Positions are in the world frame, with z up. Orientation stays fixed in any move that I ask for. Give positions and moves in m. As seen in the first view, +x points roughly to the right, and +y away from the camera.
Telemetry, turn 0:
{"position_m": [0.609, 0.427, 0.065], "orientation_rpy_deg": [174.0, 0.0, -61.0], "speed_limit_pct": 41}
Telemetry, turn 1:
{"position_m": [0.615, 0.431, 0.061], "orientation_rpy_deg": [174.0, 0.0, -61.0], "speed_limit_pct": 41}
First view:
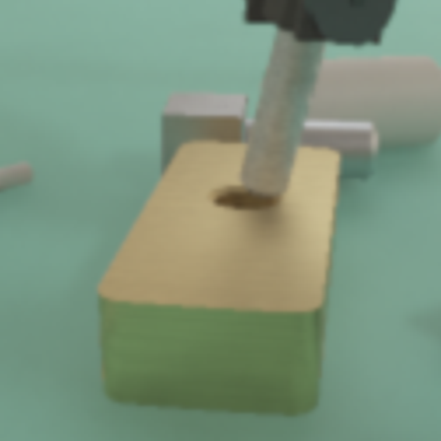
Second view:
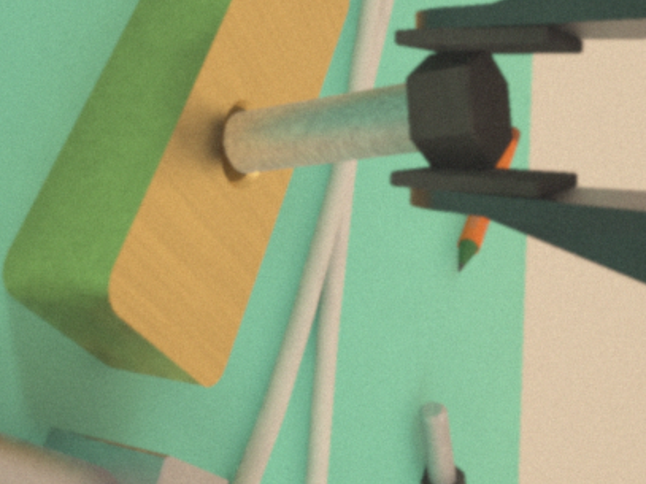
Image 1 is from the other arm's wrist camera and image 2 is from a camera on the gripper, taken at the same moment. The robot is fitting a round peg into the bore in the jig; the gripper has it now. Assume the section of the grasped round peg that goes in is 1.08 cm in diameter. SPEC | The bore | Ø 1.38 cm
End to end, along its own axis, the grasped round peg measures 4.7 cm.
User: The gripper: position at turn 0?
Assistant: [0.609, 0.427, 0.065]
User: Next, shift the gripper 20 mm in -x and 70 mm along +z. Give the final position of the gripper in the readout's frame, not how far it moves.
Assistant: [0.595, 0.431, 0.131]
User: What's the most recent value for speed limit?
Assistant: 41%
